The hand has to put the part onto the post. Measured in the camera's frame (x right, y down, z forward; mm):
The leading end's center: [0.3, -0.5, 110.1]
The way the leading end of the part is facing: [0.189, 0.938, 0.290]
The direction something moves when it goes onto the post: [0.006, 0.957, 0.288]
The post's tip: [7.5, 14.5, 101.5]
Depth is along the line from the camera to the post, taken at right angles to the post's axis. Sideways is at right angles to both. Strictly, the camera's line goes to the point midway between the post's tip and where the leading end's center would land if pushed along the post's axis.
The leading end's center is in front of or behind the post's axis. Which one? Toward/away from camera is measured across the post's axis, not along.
Behind
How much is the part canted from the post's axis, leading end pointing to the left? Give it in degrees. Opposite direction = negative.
-10
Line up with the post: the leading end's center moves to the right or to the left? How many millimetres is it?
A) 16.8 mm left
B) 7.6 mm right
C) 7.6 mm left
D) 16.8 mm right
B
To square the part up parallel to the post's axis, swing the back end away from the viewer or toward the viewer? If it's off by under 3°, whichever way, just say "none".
none
